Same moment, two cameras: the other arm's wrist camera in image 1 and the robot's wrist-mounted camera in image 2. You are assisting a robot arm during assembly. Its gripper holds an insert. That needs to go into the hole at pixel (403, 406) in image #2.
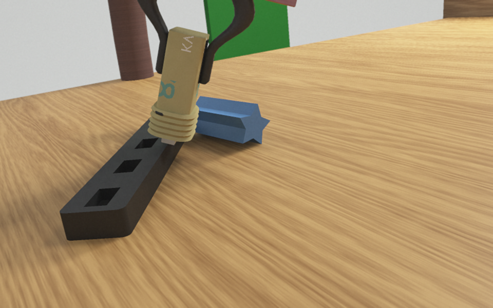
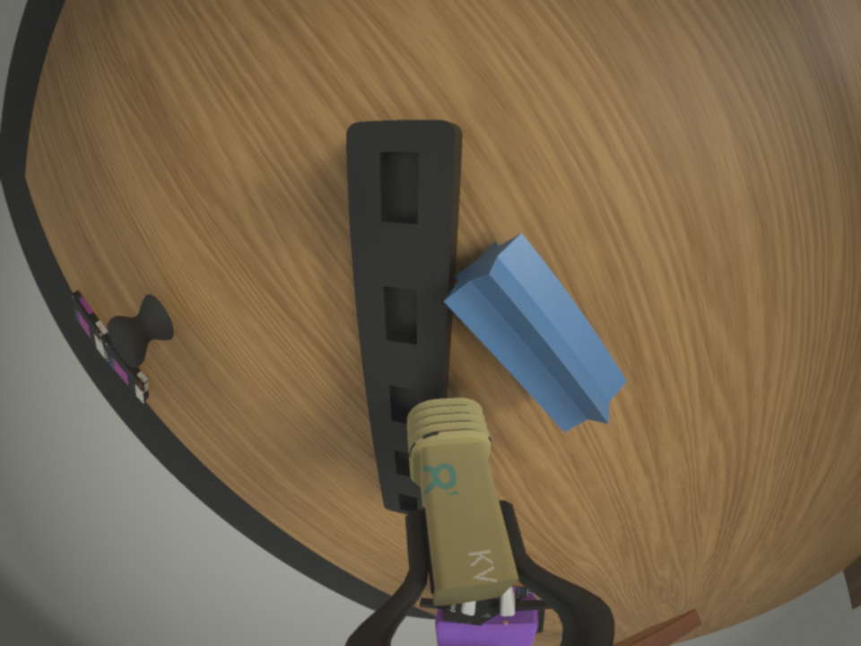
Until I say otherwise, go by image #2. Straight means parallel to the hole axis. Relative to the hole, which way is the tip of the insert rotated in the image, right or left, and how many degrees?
Left, 19 degrees
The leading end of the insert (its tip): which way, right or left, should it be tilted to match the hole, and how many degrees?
Right, 19°
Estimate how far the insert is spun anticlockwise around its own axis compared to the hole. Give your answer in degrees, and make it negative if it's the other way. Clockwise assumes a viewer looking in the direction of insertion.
0
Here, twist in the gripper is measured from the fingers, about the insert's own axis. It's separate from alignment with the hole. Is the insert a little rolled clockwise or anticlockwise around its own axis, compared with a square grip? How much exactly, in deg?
0°
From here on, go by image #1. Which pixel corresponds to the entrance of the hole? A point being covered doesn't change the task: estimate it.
(146, 143)
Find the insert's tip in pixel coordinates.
(170, 139)
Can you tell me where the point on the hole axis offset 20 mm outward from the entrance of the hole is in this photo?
(141, 111)
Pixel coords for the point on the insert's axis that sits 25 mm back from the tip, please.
(177, 100)
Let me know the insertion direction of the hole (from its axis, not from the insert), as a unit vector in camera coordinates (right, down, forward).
[0.10, 0.94, 0.33]
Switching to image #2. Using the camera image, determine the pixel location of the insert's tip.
(442, 418)
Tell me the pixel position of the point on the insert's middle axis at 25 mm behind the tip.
(452, 475)
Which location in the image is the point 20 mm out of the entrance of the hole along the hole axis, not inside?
(386, 446)
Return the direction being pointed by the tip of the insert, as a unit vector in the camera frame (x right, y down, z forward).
[-0.10, -0.53, 0.84]
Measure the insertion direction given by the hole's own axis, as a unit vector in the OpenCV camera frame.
[0.23, -0.50, 0.83]
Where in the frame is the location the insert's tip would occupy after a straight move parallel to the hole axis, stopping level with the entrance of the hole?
(443, 415)
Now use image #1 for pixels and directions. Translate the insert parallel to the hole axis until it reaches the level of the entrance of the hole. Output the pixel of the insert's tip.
(171, 141)
